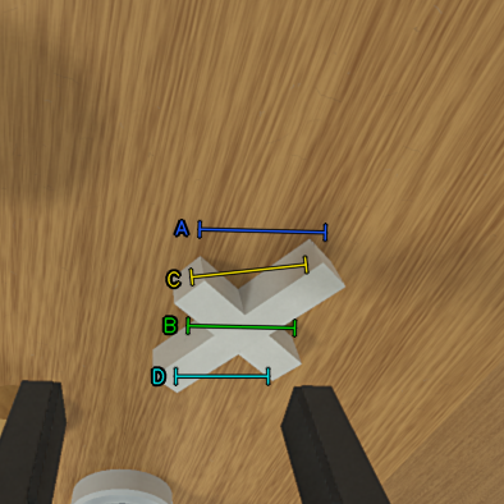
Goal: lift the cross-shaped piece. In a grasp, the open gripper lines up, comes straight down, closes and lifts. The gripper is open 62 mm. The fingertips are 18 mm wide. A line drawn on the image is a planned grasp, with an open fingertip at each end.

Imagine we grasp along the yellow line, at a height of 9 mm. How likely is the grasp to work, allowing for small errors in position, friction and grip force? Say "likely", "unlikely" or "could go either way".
unlikely
